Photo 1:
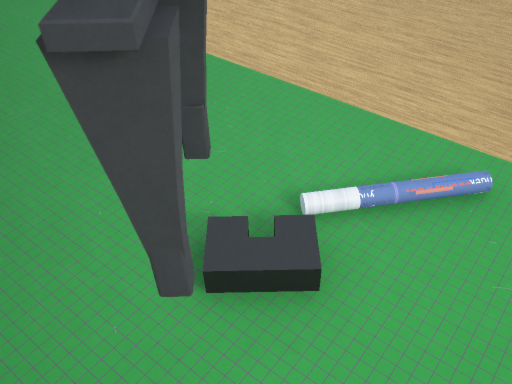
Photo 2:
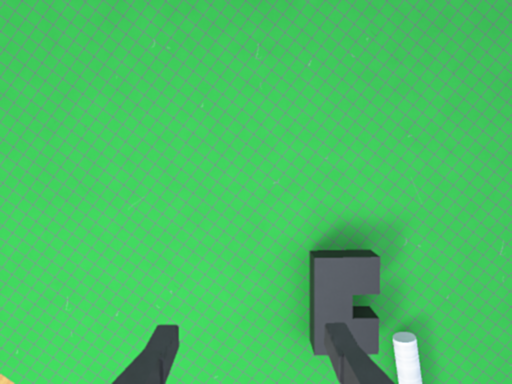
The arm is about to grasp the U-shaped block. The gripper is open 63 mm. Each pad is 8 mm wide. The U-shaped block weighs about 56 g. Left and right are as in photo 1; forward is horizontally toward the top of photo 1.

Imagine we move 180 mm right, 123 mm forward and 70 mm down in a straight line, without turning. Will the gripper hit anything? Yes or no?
No
